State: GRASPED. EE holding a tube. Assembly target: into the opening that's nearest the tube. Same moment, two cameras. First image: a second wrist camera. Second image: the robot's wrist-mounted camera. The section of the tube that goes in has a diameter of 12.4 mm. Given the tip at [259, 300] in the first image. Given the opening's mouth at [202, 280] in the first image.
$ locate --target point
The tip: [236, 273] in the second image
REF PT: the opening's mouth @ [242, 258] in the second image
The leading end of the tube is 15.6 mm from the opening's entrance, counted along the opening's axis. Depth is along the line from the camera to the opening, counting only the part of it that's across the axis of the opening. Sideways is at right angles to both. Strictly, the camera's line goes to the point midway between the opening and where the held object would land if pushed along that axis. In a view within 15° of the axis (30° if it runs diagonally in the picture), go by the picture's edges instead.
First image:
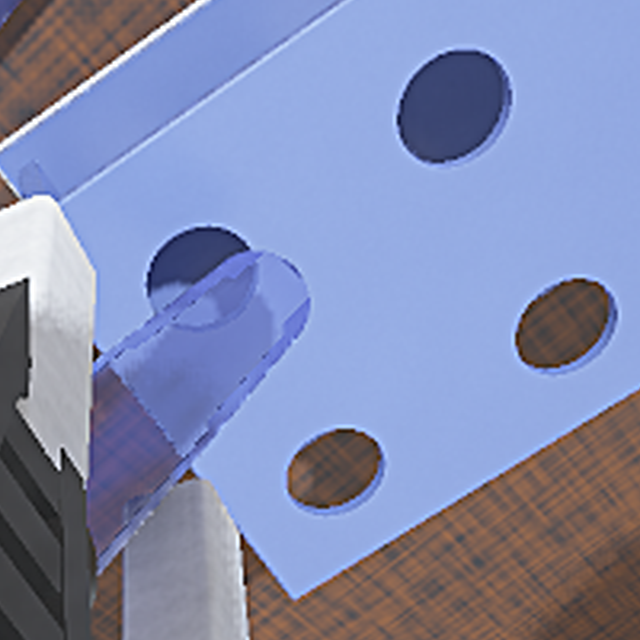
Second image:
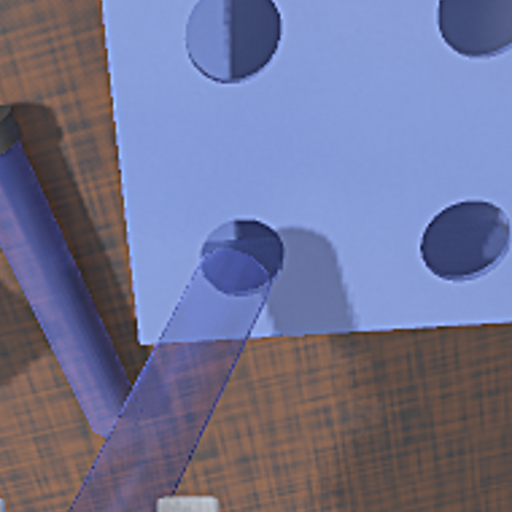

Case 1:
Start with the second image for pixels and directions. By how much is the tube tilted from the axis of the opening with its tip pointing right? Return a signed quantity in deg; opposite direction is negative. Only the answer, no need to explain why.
23

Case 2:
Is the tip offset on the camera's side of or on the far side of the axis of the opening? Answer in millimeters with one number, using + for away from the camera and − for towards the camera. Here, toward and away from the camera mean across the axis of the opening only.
-5

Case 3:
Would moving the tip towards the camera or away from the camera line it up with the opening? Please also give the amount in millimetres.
away, 5 mm

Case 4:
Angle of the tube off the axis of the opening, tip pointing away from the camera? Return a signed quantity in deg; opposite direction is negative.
-22

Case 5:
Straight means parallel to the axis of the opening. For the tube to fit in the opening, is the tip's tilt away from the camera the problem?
No
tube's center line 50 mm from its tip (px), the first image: [104, 450]
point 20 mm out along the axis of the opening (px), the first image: [239, 345]
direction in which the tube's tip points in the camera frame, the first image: [0.37, -0.33, 0.87]
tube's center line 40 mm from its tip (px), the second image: [137, 472]
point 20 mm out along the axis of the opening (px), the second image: [245, 312]
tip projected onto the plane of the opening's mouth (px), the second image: [234, 233]
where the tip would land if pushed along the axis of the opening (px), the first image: [228, 253]

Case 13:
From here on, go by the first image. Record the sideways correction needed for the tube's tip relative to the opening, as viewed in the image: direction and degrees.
Left, 21°

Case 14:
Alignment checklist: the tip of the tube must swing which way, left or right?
left
